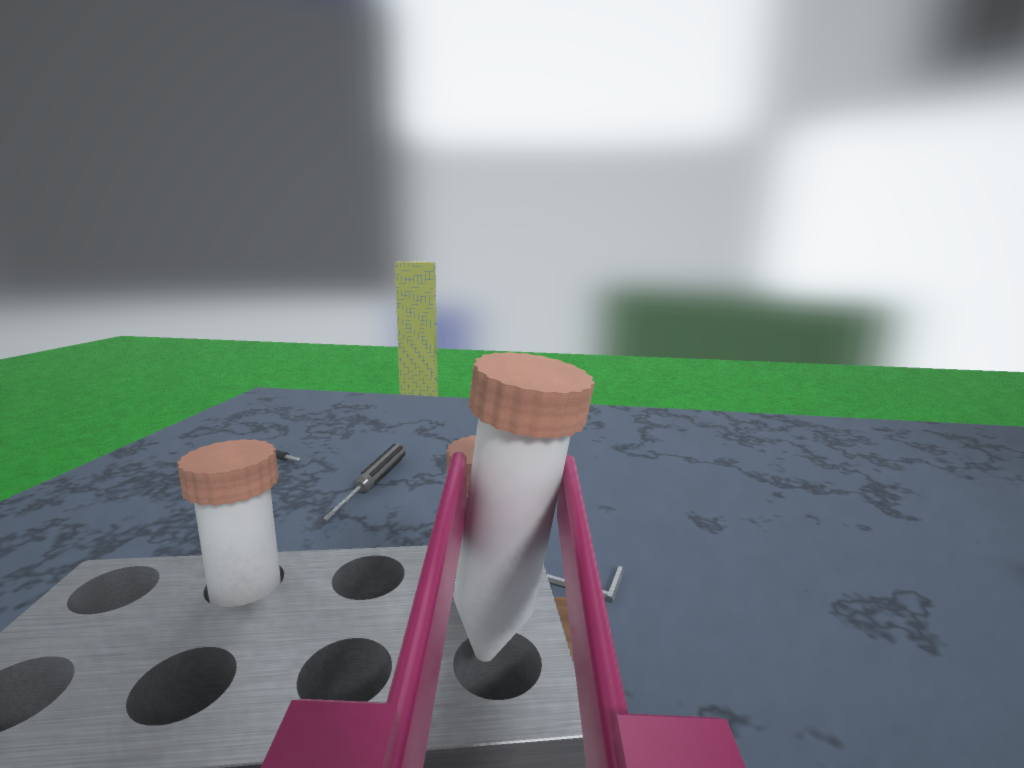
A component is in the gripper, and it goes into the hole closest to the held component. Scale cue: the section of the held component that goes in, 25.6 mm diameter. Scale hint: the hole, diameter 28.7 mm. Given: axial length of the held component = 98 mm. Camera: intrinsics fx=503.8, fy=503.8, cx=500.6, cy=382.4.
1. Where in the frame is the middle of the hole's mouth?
(497, 661)
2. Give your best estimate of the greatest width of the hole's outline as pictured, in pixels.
88 px
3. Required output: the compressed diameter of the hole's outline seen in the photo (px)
70 px
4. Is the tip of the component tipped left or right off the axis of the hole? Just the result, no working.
Left
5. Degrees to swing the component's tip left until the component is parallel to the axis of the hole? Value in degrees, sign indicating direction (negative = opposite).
-7
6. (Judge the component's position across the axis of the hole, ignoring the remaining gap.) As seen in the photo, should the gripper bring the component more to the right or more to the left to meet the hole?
It should bring it more to the right.
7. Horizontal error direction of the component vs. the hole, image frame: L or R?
L
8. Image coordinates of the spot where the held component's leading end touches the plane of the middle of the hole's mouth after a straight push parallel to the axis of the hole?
(484, 658)
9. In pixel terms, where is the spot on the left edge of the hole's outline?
(453, 661)
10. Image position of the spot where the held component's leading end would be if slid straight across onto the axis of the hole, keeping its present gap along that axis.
(497, 656)
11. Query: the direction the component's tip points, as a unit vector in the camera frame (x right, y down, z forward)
[-0.14, 0.93, 0.32]
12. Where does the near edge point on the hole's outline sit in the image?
(497, 700)
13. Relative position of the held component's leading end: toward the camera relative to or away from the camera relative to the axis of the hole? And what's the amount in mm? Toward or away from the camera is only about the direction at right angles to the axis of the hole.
Away, 1.5 mm
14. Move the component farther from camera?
No
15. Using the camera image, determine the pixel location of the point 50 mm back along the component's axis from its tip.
(507, 523)
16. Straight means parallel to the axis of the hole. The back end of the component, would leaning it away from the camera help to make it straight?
Yes
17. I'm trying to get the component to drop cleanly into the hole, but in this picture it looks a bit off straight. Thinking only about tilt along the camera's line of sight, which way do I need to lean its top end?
Away from the camera
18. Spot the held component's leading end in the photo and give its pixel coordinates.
(484, 653)
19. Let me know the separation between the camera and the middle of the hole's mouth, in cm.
18.7 cm
